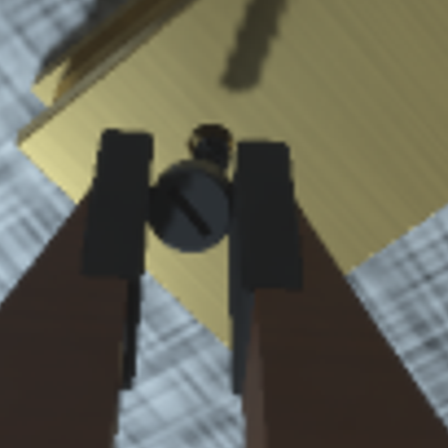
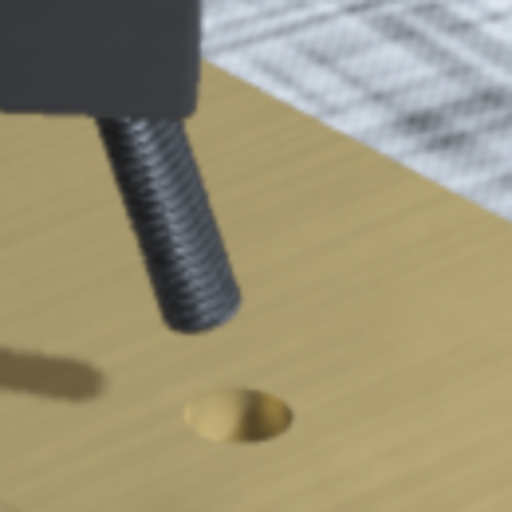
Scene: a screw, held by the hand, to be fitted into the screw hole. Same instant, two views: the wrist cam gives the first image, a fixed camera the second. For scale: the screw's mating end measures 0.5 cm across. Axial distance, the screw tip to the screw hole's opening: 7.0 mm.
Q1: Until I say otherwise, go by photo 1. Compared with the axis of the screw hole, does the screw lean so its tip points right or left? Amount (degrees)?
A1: Right, 5°
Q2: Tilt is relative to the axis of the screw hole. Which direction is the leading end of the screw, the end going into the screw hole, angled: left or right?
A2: right
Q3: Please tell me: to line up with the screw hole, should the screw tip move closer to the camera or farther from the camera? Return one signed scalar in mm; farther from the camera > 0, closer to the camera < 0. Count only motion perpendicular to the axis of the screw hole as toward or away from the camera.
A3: 2
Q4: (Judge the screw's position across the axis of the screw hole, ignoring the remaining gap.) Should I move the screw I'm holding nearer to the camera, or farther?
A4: I should move it farther.
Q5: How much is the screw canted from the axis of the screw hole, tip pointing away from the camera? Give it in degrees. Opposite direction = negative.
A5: 17
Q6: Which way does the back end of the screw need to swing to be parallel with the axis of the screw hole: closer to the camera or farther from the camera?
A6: Farther
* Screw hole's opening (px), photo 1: (210, 144)
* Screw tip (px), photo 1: (213, 154)
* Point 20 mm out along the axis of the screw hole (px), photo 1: (210, 222)
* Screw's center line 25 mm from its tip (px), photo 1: (194, 200)
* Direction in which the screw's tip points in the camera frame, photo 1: [0.06, -0.18, 0.98]
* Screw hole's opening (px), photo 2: (238, 415)
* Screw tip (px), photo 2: (203, 310)
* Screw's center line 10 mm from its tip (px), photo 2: (157, 175)
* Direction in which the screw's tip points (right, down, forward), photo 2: [0.30, 0.77, 0.56]
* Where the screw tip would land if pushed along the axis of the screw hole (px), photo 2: (199, 412)
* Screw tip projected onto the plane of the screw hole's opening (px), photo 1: (213, 129)
